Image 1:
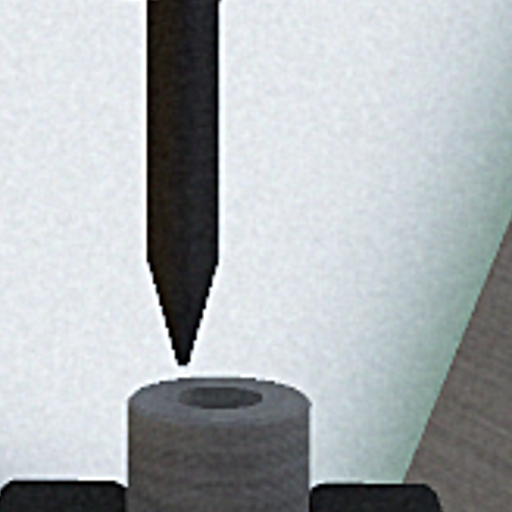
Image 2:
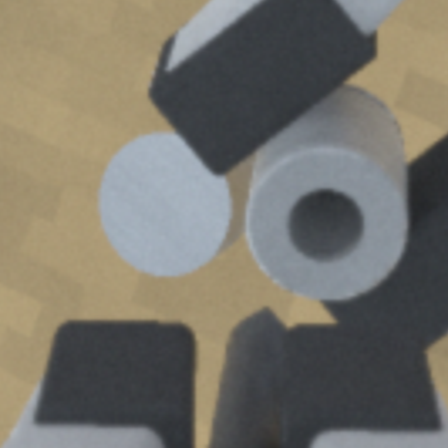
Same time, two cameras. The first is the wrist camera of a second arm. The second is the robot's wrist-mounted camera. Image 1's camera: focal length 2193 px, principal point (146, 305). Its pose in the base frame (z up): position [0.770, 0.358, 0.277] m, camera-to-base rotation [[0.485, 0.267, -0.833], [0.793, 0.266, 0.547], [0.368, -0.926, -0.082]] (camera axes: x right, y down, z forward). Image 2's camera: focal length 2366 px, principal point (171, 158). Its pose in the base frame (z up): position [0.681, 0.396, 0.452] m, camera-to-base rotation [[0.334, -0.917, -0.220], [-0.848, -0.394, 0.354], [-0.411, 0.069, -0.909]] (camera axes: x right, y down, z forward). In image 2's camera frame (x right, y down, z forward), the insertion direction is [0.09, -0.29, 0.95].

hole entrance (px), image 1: (218, 397)
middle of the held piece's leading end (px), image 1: (182, 366)
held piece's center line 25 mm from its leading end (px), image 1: (183, 55)
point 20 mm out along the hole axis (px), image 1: (220, 138)
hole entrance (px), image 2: (325, 225)
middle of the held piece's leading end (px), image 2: (266, 310)
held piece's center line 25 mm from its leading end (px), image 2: (249, 423)
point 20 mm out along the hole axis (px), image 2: (319, 304)
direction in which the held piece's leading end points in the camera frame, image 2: [0.09, -0.29, 0.95]
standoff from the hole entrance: 0.2 mm
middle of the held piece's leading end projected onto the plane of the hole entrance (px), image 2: (266, 310)
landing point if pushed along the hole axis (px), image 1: (182, 368)
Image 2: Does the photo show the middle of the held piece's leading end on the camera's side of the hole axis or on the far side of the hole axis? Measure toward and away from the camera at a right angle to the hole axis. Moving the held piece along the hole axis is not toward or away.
far side
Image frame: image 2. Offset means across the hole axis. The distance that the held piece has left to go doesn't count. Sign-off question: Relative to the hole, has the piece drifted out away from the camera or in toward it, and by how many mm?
Out away from the camera, 8.4 mm
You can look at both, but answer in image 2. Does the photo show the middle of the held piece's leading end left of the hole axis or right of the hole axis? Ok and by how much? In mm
left, 4.4 mm
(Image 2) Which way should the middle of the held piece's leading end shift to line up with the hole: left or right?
right
